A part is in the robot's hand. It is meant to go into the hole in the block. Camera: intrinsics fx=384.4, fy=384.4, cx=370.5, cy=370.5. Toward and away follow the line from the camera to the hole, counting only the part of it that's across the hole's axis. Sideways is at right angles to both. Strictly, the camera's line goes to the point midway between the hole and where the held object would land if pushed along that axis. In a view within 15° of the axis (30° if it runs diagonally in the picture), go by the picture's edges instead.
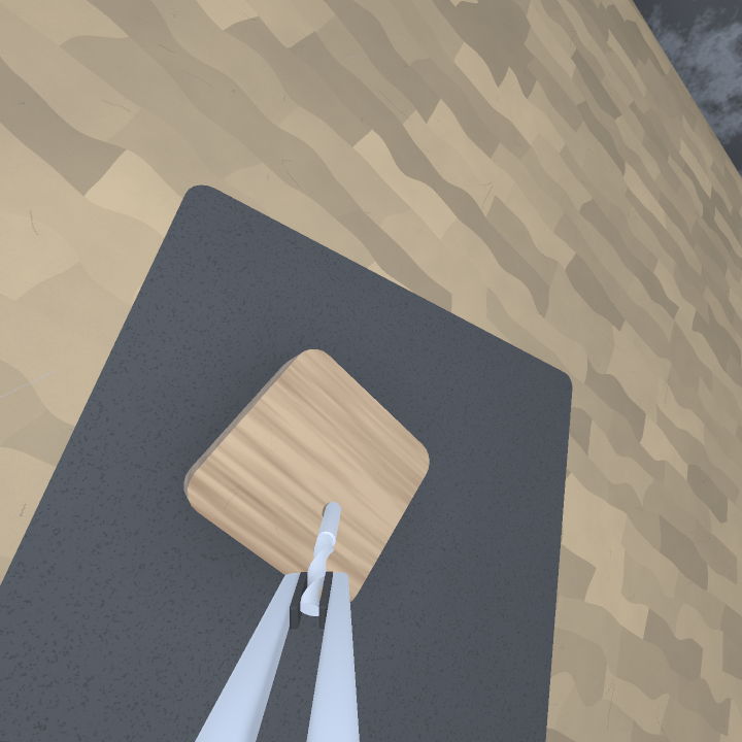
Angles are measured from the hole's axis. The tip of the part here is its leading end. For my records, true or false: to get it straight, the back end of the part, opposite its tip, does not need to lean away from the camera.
False

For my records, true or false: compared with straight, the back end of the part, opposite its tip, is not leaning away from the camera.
True

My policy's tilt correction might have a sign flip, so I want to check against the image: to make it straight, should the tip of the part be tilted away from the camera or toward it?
The tip should be tilted toward the camera.

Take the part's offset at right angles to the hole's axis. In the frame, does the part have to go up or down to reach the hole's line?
It has to go down in the frame.

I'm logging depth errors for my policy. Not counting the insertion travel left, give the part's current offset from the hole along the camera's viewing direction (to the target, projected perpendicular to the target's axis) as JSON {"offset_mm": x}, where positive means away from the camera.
{"offset_mm": -4}

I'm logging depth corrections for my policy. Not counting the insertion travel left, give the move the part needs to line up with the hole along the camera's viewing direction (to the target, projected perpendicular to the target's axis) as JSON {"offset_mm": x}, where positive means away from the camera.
{"offset_mm": 4}

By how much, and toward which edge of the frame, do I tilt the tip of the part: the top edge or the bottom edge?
21° toward the bottom edge

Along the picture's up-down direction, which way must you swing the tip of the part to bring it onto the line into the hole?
Downward
